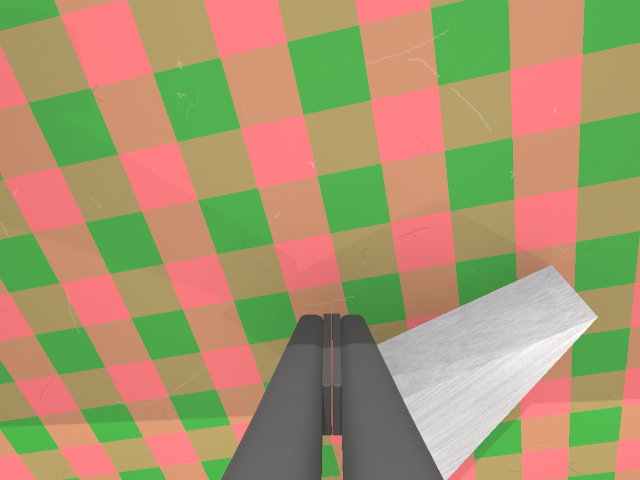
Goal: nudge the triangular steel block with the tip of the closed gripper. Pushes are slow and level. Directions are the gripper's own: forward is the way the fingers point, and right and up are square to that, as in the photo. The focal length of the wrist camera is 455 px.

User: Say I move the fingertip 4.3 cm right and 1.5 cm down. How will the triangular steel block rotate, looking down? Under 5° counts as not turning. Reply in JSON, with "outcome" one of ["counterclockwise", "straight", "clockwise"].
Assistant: {"outcome": "clockwise"}

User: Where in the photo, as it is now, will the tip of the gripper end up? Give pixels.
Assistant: [473, 375]

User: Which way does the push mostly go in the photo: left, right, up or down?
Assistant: right

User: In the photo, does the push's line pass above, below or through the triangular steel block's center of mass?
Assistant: Above it

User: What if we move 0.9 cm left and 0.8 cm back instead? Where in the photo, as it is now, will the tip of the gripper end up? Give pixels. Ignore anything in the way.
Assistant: [300, 353]
